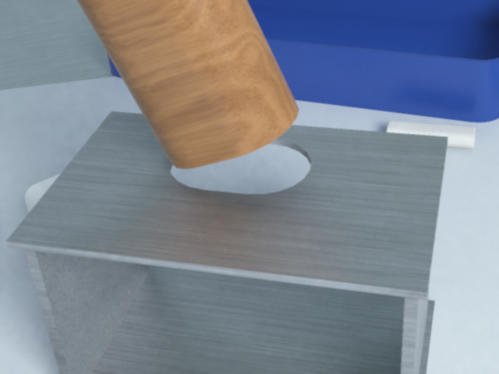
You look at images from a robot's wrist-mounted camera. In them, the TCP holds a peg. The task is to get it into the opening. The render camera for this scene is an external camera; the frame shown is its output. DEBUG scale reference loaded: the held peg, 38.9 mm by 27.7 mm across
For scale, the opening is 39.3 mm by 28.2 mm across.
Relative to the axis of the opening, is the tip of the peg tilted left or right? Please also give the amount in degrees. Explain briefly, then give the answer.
Tip at (233, 134)
30 mm back along its center line: (182, 37)
If it were straight, that would be at (224, 30)
The difference has a component of 42.7 px left
At about 3.98 px/mm, that's 42.7 / 3.98 = 10.7 mm
Its tail end leans asin(10.7 / 30) = 21° that way, so its tip points right
So: 21° right
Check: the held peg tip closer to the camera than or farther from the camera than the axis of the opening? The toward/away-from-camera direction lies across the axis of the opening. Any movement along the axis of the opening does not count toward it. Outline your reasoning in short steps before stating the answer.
Tip at (233, 134), opening at (239, 163)
Gap along the axis ≈ 8.6 mm
Pushed straight in, it lands at (236, 161)
Its miss has a component of 2.3 px farther from the camera
Scale that way ≈ 1.94 px/mm
Offset = 2.3 / 1.94 = 1.2 mm
So: Farther
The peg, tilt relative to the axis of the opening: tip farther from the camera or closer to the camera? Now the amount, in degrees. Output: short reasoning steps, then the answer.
If it were straight, the peg would be seen about 60° from end-on
It's seen about 68° from end-on
Its tail end leans 68 - 60 = 8° farther from the camera, so its tip points closer to the camera
So: 8° closer
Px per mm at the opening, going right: 3.6
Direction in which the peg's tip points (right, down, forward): [0.42, 0.79, 0.44]
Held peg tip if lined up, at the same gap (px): (237, 136)
